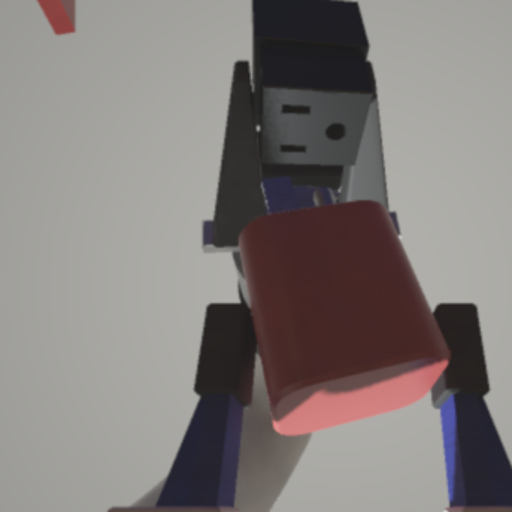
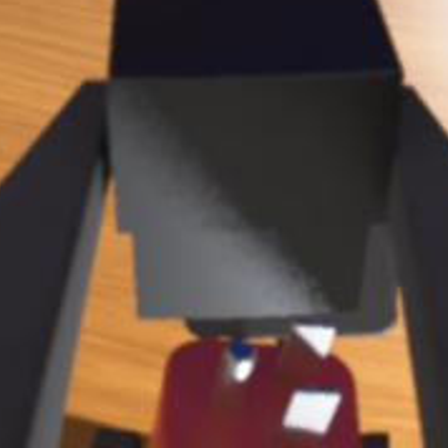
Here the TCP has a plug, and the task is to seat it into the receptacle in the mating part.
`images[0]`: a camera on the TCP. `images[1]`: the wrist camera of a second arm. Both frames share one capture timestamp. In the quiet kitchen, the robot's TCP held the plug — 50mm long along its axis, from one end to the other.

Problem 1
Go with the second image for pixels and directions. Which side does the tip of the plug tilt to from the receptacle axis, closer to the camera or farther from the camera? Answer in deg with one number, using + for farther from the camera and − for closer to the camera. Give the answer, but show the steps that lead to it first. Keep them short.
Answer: Tip at (281, 353)
20 mm back along its center line: (258, 421)
If it were straight, that would be at (276, 426)
The difference has a component of 4.4 px farther from the camera
At about 4.82 px/mm, that's 4.4 / 4.82 = 0.9 mm
Its tail end leans asin(0.9 / 20) = 3° that way, so its tip points closer to the camera
=> -3
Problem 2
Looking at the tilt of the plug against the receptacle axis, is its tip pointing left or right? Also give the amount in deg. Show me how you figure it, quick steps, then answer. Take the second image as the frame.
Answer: Tip at (281, 353)
20 mm back along its center line: (258, 421)
If it were straight, that would be at (276, 426)
The difference has a component of 18.1 px left
At about 6.37 px/mm, that's 18.1 / 6.37 = 2.8 mm
Its tail end leans asin(2.8 / 20) = 8° that way, so its tip points right
=> 8° right
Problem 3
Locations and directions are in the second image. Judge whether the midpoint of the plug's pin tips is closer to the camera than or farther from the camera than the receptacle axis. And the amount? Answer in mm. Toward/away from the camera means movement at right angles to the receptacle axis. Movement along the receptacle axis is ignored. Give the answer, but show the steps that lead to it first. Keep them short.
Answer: Tip at (281, 353), receptacle at (241, 250)
Gap along the axis ≈ 22.9 mm
Pushed straight in, it lands at (288, 248)
Its miss has a component of 4.0 px farther from the camera
Scale that way ≈ 5.19 px/mm
Offset = 4.0 / 5.19 = 0.8 mm
=> 0.8 mm farther
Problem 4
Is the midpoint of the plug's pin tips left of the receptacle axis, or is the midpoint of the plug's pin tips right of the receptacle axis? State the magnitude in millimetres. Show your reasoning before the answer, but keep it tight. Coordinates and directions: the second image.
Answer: Tip at (281, 353), receptacle at (241, 250)
Gap along the axis ≈ 22.9 mm
Pushed straight in, it lands at (288, 248)
Its miss has a component of 46.2 px right
Scale that way ≈ 7.64 px/mm
Offset = 46.2 / 7.64 = 6.0 mm
=> 6.0 mm right
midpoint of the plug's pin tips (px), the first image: (298, 196)
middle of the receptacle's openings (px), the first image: (314, 130)
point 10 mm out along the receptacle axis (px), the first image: (318, 158)
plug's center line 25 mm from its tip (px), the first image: (324, 283)
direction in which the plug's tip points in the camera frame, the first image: [-0.27, -0.82, 0.51]
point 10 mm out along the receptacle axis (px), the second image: (240, 299)
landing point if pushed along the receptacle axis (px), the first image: (291, 129)
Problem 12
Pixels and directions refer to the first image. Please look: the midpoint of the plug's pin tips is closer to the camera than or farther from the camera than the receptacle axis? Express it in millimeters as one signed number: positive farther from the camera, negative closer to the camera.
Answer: -1.2
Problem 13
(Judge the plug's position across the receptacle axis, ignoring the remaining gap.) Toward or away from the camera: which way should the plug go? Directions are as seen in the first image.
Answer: Away from the camera
